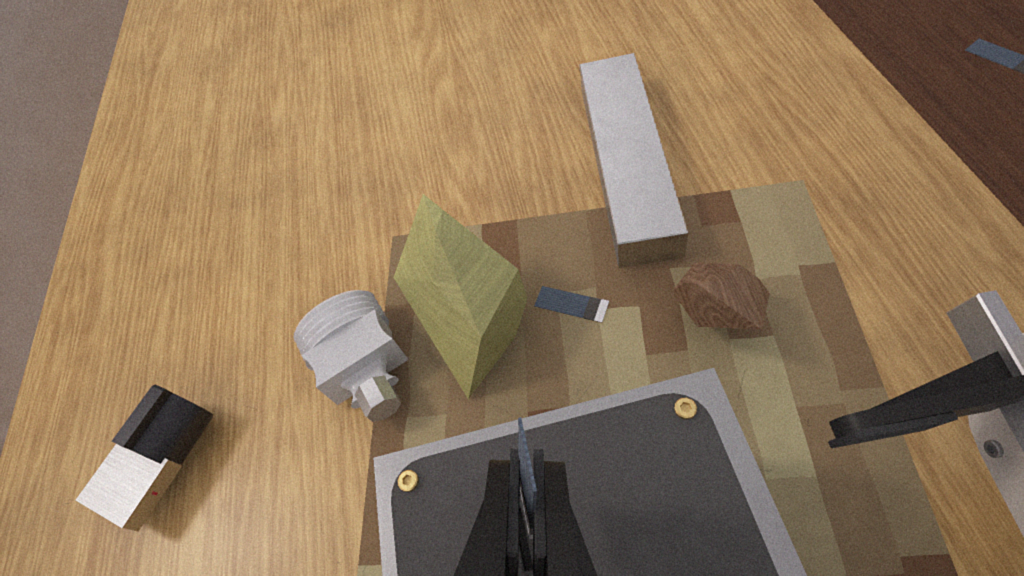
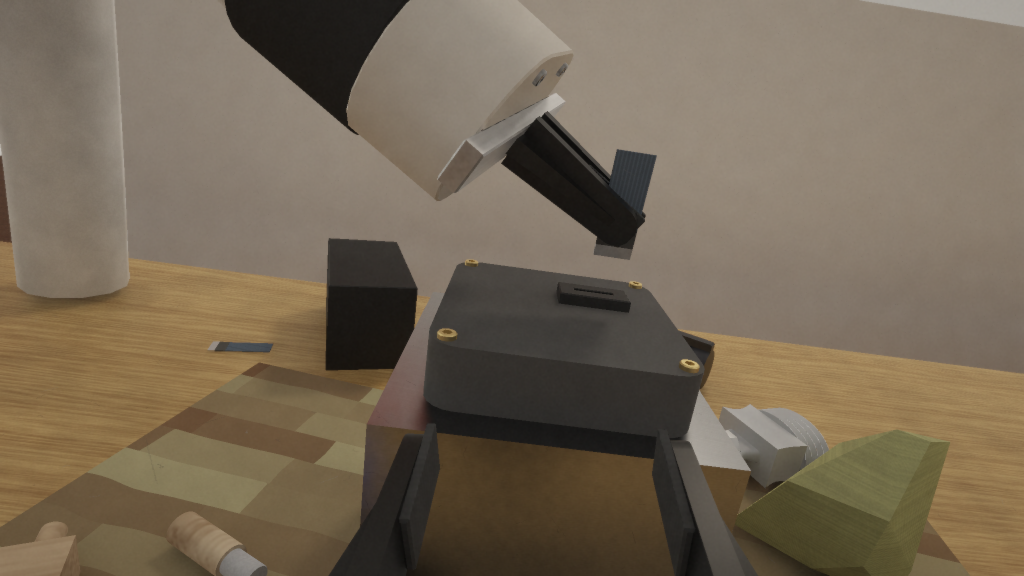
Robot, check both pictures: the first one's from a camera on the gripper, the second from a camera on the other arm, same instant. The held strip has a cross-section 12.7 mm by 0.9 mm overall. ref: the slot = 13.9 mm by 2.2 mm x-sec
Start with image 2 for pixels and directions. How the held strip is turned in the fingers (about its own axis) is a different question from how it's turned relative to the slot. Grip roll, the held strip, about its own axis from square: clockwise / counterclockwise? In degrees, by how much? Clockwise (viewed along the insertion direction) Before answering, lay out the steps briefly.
Across its tip, its midline runs from (593, 254) to (629, 259)
Square in the fingers, that would run from (593, 252) to (629, 261)
So it's rolled about 12° counterclockwise
So: Counterclockwise, 12°

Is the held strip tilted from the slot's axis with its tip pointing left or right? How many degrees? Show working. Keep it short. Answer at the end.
Tip at (611, 256)
30 mm back along its center line: (632, 171)
If it were straight, that would be at (628, 168)
The difference has a component of 3.7 px right
At about 3.14 px/mm, that's 3.7 / 3.14 = 1.2 mm
Its back end leans asin(1.2 / 30) = 2° that way, so its tip points left
So: Left, 2°

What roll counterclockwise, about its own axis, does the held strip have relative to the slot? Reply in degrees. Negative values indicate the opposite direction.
-1

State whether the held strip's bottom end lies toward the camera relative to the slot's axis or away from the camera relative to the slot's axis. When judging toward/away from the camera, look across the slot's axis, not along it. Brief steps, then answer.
Image 2: tip at (611, 256), slot at (593, 291)
Image 1: tip at (525, 508), slot at (522, 538)
Let g be the gap along the axis, d the offset away from image 2's camera, and s the offset to the right in image 2
s ≈ 3.8 mm
In image 2 it looks 12.8 mm out along the axis: 0.96 g + 0.29 d = 12.8
In image 1 it looks 4.9 mm across the axis (right is positive): -0.7 d + 0.71 s = 4.9
Solving: g = 14.3 mm, d = -3.1 mm
So: Toward

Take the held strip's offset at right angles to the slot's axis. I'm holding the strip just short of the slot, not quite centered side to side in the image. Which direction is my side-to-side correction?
Leftward.

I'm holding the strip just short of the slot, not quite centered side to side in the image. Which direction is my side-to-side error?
Rightward.

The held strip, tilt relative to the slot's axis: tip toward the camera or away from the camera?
Away

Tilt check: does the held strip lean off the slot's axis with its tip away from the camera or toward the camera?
Away

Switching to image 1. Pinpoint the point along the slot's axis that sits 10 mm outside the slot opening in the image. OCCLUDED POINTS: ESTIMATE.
(515, 531)

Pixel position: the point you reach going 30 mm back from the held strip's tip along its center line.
(526, 465)

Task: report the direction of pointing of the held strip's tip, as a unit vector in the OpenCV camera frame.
[0.03, 0.56, 0.83]

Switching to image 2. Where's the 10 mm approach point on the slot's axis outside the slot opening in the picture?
(598, 264)

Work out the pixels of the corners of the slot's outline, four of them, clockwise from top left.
(574, 287), (612, 293), (613, 295), (574, 289)

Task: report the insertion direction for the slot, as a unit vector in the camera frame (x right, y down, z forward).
[-0.14, 0.95, 0.29]

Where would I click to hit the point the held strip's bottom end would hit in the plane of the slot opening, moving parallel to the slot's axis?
(603, 296)

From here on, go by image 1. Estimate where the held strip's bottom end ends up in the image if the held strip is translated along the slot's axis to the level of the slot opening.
(535, 520)

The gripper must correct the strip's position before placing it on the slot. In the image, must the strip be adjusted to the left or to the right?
To the left

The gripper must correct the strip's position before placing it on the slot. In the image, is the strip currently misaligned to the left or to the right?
To the right

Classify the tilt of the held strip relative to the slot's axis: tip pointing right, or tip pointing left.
Left
